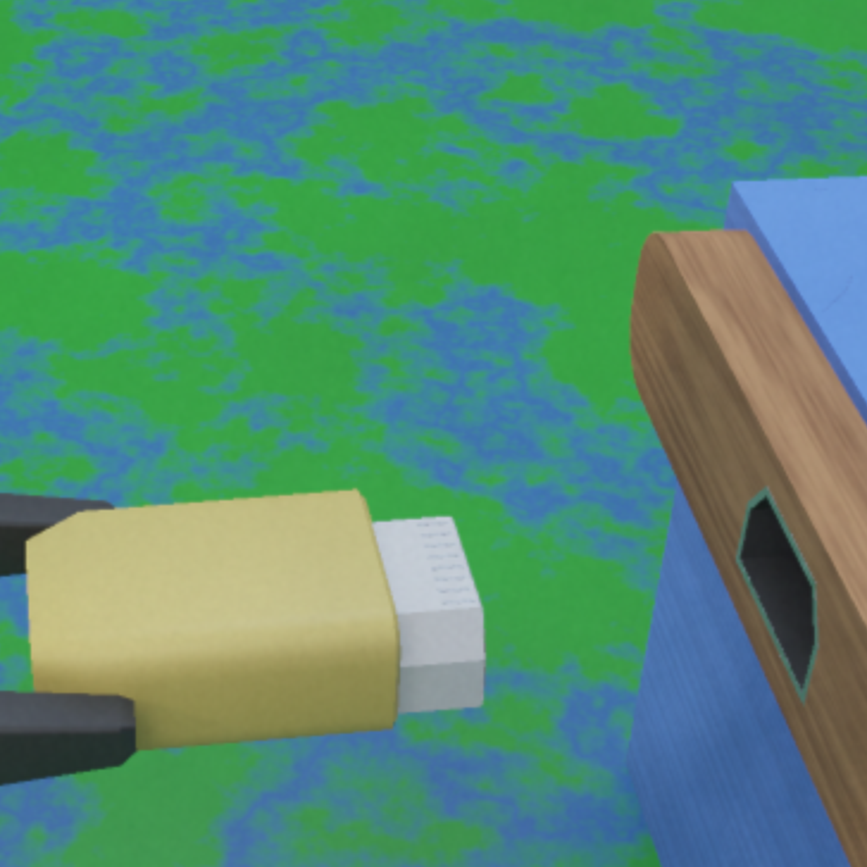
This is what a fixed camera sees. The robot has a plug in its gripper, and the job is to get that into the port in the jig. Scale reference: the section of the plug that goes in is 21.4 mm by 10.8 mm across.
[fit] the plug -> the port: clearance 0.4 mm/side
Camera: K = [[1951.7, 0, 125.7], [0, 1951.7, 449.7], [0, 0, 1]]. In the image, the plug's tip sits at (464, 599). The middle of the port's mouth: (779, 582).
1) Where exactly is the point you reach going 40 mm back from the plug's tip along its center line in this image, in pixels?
(88, 630)
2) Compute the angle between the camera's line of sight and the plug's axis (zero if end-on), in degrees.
79 deg
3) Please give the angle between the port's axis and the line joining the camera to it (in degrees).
70 deg
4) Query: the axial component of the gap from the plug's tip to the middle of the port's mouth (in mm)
34.1 mm
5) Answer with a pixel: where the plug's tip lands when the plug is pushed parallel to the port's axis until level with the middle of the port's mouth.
(782, 585)
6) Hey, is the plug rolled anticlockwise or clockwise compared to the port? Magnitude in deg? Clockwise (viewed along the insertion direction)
0 deg
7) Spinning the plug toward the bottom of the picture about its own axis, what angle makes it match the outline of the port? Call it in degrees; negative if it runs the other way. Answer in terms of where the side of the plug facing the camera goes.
0
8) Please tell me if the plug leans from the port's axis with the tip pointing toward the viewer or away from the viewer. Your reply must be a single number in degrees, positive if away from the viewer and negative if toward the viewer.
0
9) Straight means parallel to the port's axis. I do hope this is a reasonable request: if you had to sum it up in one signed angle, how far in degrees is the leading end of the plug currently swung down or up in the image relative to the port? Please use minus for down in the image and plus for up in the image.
+2°
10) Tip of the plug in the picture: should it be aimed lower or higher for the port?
lower
